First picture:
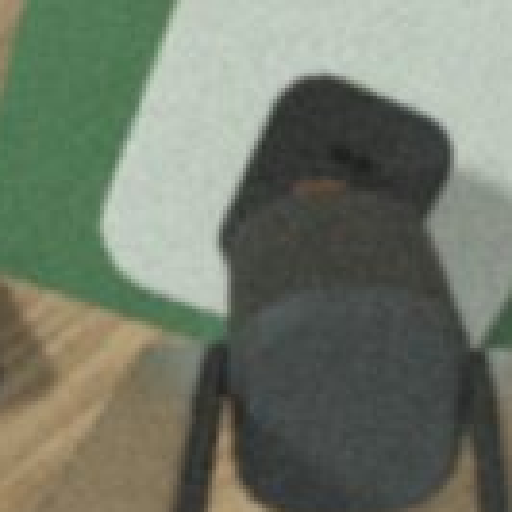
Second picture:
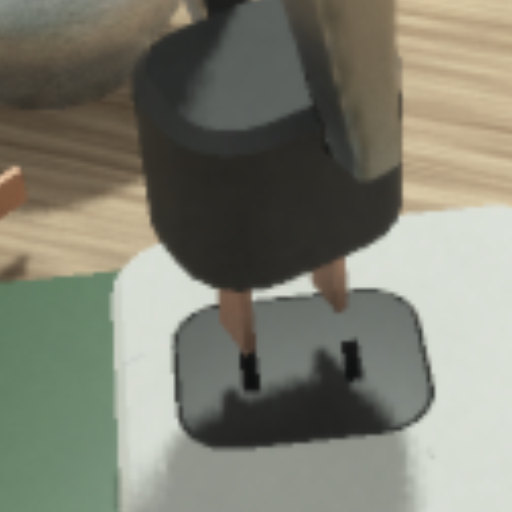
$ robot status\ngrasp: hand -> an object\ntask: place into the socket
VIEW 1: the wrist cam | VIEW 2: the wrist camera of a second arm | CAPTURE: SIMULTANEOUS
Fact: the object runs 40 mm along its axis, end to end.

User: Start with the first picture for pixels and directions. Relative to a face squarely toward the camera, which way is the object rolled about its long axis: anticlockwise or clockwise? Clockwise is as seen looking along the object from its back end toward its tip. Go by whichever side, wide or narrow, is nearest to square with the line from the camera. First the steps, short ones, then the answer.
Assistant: Across its tip, its midline runs from (295, 231) to (345, 230)
Square to the camera, that would run from (295, 234) to (344, 226)
So it's rolled about 8° clockwise
Answer: Clockwise
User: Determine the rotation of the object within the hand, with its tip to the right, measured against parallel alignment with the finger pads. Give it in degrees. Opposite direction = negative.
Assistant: -6
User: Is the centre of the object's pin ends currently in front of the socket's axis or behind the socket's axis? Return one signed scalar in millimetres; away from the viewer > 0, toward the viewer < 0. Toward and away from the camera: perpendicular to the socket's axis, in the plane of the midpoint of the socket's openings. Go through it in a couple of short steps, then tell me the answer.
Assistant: The first picture: tip at (320, 230), socket at (334, 202)
The second picture: tip at (284, 317), socket at (301, 365)
Let g be the gap along the axis, d the offset away from the first picture's camera, and s the offset to the right in the first picture
s ≈ -2.1 mm
In the first picture it looks 3.3 mm out along the axis: 0.41 g + 0.91 d + 0.02 s = 3.3
In the second picture it looks 5.9 mm out along the axis: 0.7 g - 0.38 d - 0.6 s = 5.9
Solving: g = 6.9 mm, d = 0.6 mm
Answer: 0.6
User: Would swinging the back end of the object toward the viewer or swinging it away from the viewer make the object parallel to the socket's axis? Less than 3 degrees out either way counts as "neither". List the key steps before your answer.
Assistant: Tip at (320, 230)
30 mm back along its center line: (341, 363)
If it were straight, that would be at (330, 358)
The difference has a component of 5.6 px away from the viewer
At about 8.21 px/mm, that's 5.6 / 8.21 = 0.7 mm
Its back end leans asin(0.7 / 30) = 1° that way, so its tip points toward the viewer
Answer: neither
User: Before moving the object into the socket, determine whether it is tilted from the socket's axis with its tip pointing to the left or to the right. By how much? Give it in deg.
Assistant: Left, 2 degrees
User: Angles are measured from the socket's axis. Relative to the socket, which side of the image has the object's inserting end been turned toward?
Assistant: Left
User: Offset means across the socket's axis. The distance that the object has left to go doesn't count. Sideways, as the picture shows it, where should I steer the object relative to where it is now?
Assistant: Further right
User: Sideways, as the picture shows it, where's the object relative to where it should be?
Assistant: Too far left
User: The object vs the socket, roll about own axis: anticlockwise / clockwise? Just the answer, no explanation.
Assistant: Anticlockwise
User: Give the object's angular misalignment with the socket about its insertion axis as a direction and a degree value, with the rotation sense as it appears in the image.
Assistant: anticlockwise 24 deg
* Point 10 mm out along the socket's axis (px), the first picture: (337, 235)
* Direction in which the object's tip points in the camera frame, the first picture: [-0.09, -0.56, 0.82]
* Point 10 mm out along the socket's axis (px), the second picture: (297, 307)
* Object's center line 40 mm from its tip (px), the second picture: (265, 59)
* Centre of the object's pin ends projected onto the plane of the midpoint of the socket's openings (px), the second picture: (287, 358)
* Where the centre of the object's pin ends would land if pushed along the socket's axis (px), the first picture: (318, 208)
